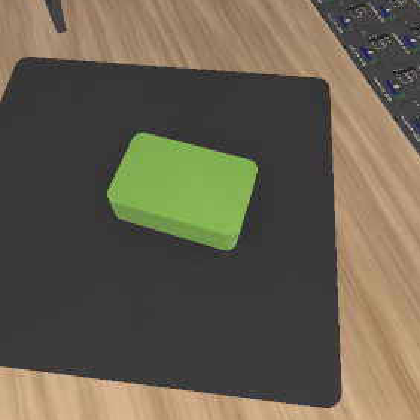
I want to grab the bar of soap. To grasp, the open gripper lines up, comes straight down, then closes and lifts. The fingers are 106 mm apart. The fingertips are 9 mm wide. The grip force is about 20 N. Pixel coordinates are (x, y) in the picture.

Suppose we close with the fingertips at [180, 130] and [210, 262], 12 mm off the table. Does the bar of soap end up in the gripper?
Yes
